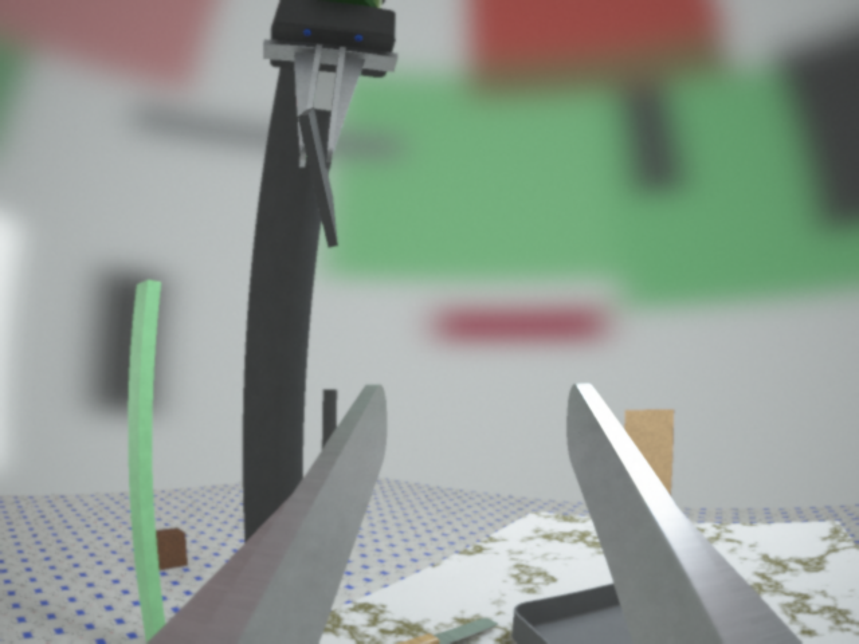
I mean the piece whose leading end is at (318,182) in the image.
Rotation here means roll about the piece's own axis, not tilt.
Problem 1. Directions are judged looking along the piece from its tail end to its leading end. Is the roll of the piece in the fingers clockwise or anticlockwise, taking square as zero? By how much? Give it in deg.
18° clockwise
